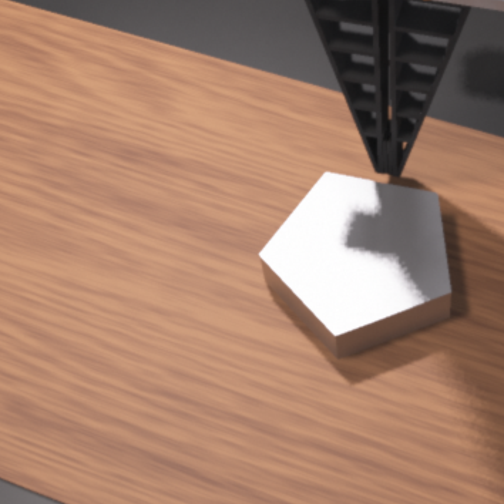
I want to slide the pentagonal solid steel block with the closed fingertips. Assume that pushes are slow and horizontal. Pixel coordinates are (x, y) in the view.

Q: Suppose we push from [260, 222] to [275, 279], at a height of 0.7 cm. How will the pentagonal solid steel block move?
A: It slides, and turns counterclockwise by about 25° (seen from above).
